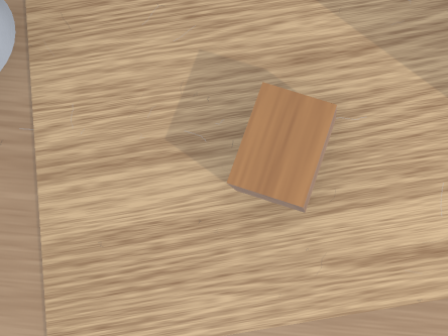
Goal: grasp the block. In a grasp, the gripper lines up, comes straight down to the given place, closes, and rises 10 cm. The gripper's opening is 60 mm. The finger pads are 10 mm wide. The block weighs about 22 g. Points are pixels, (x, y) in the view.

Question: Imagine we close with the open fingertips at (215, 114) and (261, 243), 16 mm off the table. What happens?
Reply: It slips out as the fingers close.
